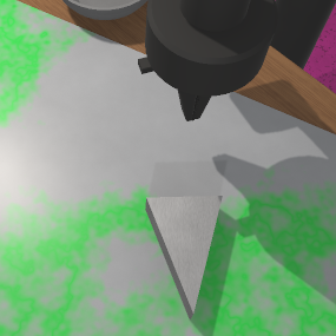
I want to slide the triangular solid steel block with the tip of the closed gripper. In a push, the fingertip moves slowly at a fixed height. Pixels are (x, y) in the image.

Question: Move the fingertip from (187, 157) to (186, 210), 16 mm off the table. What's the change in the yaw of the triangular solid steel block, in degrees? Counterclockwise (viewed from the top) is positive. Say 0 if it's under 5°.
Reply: 0
